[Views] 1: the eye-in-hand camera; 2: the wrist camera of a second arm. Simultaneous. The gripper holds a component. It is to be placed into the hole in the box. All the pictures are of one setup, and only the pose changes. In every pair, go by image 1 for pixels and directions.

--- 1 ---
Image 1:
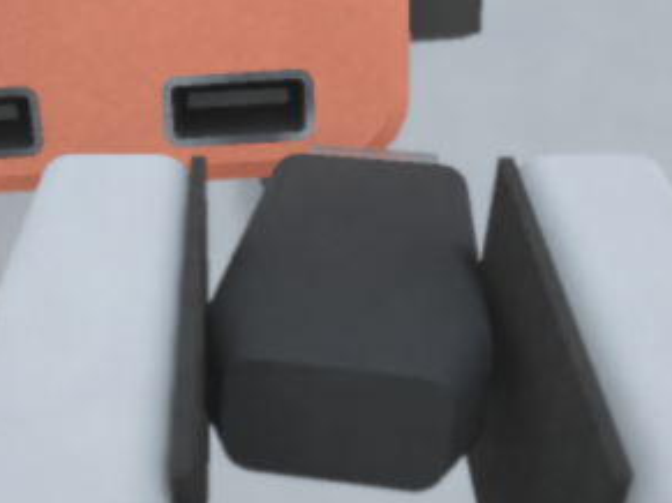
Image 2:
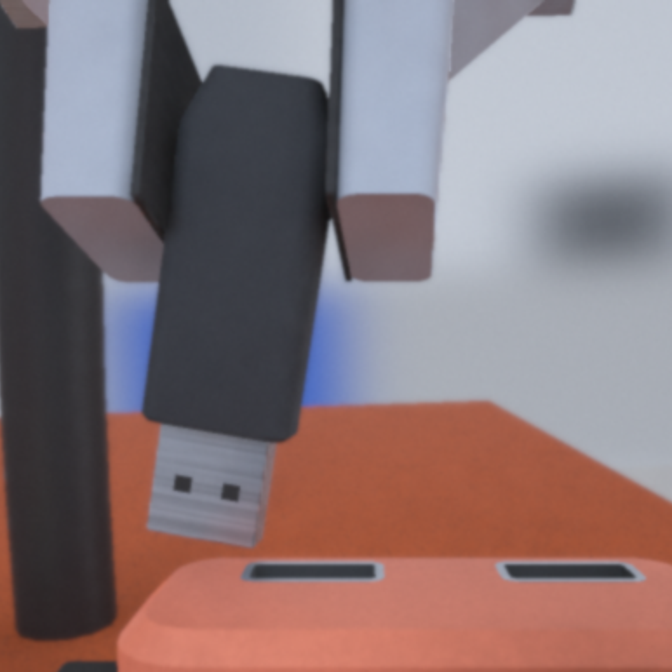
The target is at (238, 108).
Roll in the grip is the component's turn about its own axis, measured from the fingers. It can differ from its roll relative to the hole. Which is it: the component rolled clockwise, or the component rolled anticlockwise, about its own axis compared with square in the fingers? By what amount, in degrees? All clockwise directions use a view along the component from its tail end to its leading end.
2.2° clockwise
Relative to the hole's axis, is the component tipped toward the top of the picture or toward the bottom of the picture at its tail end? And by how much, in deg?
0.6° down
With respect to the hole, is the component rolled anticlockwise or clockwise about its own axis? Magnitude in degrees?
5.8° clockwise
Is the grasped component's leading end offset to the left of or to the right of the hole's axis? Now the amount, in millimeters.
13 mm right
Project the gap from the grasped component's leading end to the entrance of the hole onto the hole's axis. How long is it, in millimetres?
2 mm

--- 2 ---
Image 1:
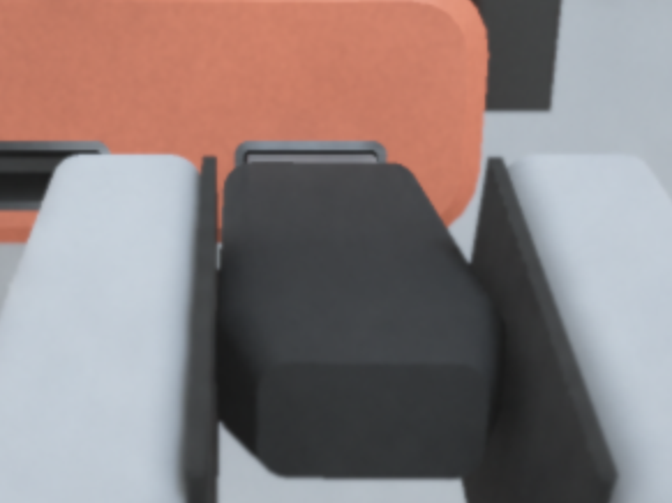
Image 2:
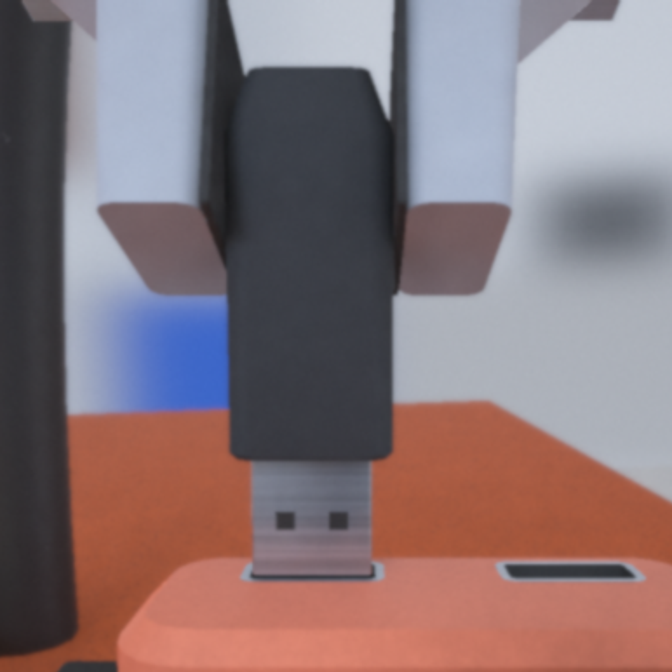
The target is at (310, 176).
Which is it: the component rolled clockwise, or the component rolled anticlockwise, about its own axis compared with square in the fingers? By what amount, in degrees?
0.0°
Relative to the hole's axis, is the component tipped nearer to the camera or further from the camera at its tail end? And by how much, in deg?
0.0°
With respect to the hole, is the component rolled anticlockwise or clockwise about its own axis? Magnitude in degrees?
0.0°
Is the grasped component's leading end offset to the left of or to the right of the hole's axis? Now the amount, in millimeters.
0 mm
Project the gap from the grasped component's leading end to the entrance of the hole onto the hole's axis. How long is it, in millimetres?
0 mm

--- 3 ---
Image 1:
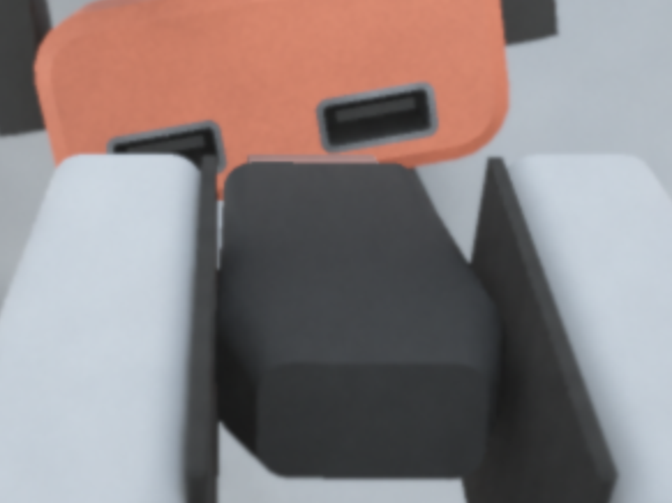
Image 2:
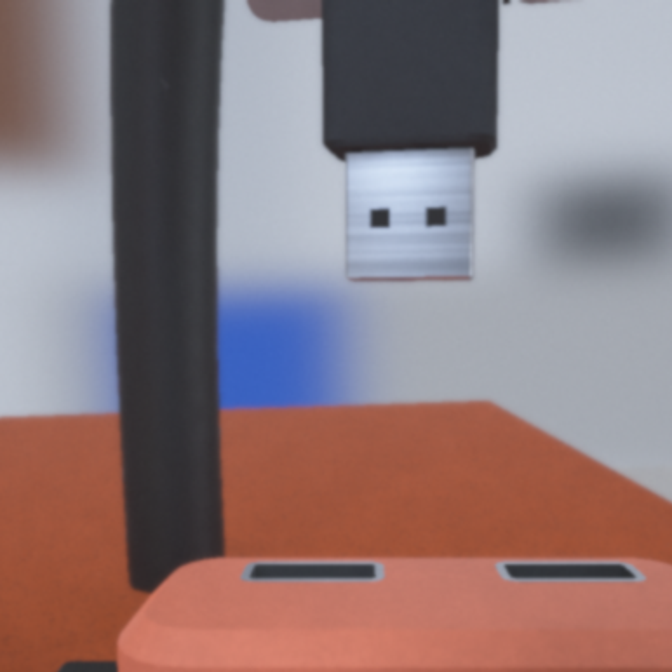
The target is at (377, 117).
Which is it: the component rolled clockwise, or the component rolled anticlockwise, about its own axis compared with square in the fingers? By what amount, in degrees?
0.0°
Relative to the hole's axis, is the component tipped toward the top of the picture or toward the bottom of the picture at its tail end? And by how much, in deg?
0.0°
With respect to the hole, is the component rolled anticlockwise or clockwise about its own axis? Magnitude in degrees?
10.5° clockwise
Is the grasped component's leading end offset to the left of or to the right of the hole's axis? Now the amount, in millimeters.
10 mm left
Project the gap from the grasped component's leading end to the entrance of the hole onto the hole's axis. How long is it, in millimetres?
29 mm
